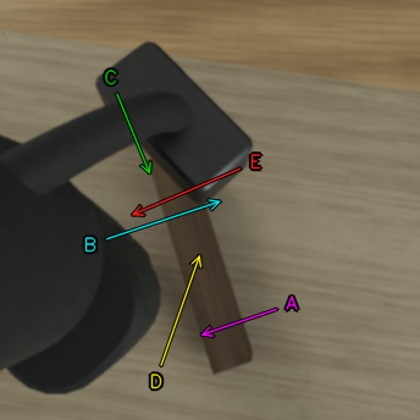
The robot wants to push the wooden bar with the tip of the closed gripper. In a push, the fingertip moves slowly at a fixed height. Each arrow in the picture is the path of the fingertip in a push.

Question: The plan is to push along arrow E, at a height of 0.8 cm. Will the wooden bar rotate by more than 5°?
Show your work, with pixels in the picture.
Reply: The push goes from (240, 168) to (133, 214).
In the picture, it goes mostly left.
The center of mass is at (200, 257).
The push's line passes above the center of mass.
Pushing left, above the center of mass, turns it counterclockwise.
Answer: Yes.
